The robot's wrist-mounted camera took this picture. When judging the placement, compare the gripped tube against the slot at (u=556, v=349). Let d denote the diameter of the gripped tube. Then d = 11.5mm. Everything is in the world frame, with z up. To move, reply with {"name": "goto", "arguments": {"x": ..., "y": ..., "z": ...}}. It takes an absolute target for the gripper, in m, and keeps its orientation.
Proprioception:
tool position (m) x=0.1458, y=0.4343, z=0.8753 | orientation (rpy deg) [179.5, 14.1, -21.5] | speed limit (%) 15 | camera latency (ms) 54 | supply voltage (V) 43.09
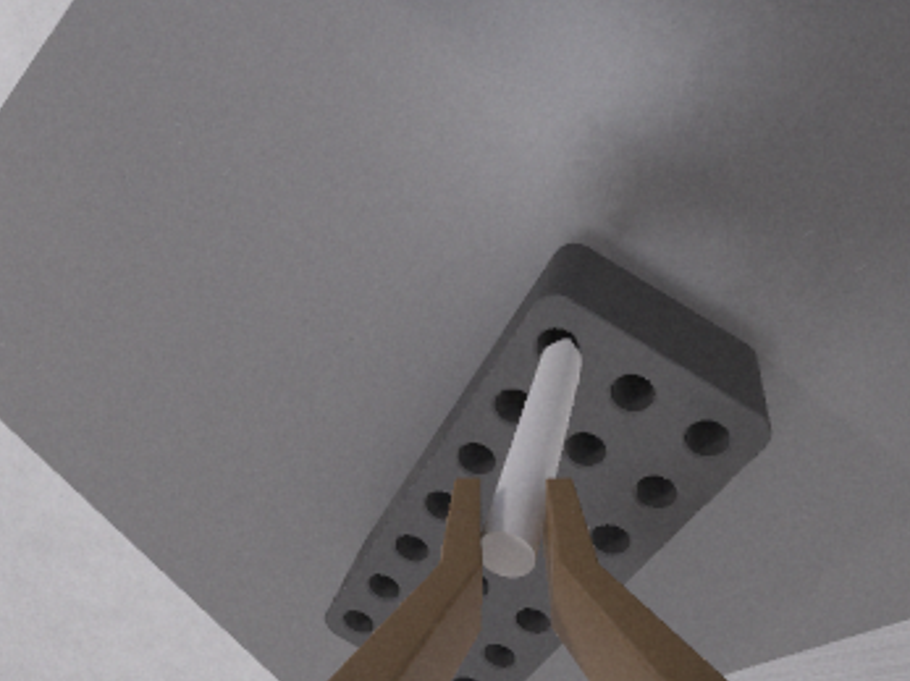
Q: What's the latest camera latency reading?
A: 54 ms
